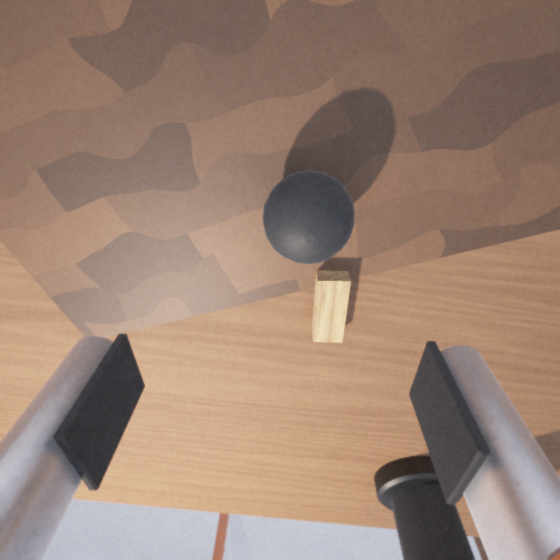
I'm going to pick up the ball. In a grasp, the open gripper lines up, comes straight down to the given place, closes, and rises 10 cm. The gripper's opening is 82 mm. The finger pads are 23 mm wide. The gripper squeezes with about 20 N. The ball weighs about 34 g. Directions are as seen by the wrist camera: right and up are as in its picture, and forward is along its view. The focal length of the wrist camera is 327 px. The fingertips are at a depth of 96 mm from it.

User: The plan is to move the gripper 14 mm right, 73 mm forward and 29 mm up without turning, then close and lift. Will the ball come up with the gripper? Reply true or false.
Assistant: false

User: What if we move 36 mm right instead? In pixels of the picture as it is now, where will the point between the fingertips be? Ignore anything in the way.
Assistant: [398, 364]

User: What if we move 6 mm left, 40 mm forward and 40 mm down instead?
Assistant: [262, 435]

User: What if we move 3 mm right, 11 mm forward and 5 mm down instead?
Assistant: [285, 370]

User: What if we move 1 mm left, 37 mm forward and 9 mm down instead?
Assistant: [274, 361]

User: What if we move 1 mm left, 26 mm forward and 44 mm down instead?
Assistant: [272, 464]

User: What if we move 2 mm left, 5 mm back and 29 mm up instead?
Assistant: [266, 263]

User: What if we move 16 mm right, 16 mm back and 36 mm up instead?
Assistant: [338, 235]
